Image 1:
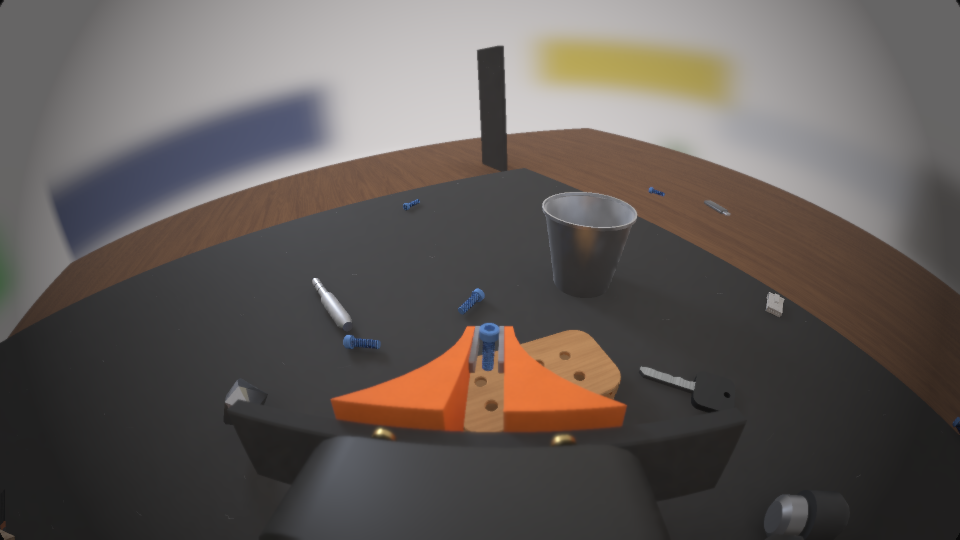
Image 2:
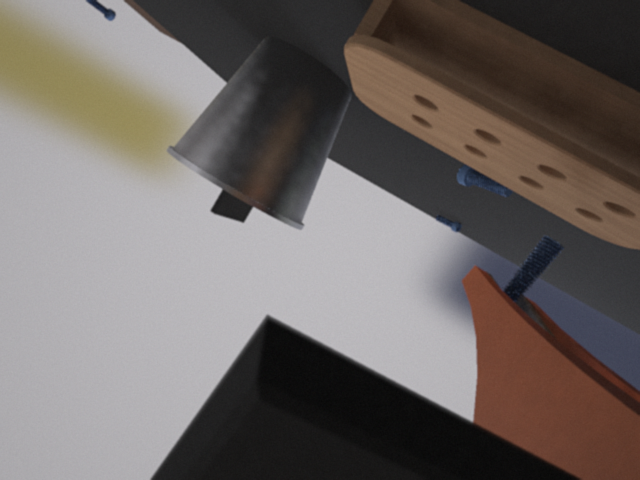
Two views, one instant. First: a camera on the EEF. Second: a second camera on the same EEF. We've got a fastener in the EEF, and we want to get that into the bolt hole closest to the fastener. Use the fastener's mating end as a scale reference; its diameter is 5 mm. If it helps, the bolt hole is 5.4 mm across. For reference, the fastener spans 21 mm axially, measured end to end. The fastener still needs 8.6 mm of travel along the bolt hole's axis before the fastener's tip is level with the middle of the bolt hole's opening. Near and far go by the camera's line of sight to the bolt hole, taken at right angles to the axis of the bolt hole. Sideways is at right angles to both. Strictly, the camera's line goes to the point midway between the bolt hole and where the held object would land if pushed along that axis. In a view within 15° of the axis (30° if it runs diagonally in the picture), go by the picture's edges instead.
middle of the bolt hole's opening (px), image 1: [480, 381]
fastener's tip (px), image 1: [487, 367]
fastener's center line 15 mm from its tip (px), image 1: [489, 339]
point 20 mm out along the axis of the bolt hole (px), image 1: [478, 349]
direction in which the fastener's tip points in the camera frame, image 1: [-0.02, 0.89, 0.45]
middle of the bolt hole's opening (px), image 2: [588, 215]
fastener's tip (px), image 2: [554, 241]
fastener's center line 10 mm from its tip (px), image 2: [524, 278]
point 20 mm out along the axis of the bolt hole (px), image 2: [538, 294]
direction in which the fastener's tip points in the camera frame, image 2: [0.58, -0.80, -0.14]
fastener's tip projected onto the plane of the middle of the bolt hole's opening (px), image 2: [576, 207]
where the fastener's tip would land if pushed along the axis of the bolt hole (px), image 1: [488, 380]
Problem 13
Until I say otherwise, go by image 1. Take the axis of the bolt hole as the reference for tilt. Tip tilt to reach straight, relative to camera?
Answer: 4.8° away from the camera.
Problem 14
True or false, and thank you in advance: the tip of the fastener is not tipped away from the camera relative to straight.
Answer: True
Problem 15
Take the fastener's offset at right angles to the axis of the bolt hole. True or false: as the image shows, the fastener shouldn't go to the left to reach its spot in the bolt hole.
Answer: False
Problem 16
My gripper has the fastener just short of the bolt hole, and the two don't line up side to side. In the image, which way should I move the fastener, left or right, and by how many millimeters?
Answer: Left, 3.3 mm
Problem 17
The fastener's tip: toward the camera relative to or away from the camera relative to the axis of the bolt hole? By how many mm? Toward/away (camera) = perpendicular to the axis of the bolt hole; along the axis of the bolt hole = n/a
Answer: 0.3 mm away
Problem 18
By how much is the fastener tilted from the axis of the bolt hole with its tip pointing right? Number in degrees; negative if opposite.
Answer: -4.1
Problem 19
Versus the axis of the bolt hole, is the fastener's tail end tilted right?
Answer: yes
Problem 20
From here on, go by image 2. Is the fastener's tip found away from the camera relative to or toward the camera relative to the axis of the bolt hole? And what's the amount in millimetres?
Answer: 1.5 mm toward
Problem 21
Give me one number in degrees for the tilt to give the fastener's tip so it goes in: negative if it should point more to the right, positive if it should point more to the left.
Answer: +6.0°
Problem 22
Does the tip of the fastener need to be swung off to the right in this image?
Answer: No.
